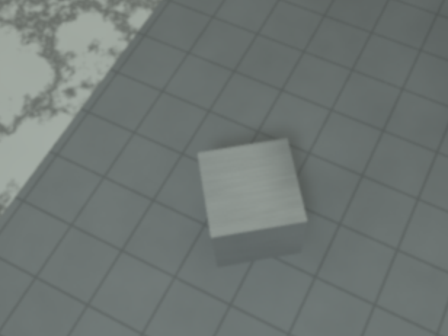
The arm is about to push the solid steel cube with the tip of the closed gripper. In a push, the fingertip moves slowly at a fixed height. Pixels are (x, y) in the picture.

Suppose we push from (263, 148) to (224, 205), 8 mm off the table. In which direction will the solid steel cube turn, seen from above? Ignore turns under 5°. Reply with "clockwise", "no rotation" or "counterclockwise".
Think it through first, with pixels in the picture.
In the picture, it goes mostly down.
The center of mass is at (251, 204). Projected to the push's height, it's at (251, 216).
The push's line passes left of the center of mass.
Pushing down, left of the center of mass, turns it counterclockwise.
Answer: counterclockwise
